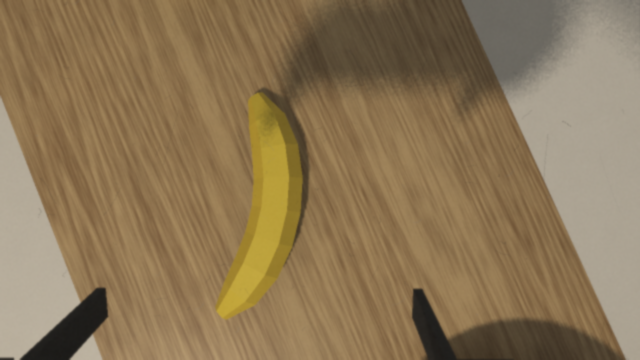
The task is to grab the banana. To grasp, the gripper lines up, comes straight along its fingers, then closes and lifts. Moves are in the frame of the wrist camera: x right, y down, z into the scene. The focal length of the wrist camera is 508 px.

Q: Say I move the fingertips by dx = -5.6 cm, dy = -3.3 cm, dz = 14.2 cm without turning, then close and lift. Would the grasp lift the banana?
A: No.

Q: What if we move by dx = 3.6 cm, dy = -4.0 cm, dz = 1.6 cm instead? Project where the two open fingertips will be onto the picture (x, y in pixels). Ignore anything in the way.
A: (227, 176) and (504, 177)

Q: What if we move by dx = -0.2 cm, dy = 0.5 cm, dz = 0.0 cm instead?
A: (102, 317) and (406, 318)

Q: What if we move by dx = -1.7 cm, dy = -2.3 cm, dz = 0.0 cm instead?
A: (55, 231) and (359, 232)

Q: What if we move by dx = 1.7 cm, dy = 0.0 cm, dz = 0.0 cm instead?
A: (161, 301) and (464, 302)
